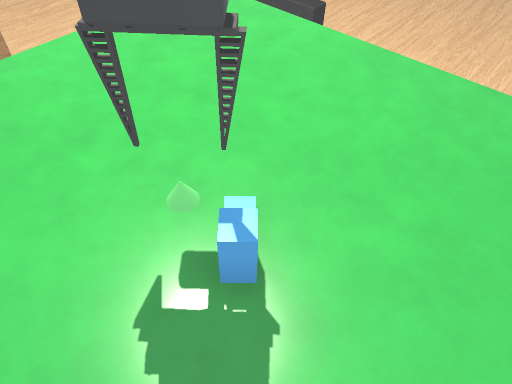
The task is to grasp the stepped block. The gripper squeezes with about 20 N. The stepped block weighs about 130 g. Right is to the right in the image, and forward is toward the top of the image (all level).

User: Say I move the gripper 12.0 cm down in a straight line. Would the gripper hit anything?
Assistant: Yes.
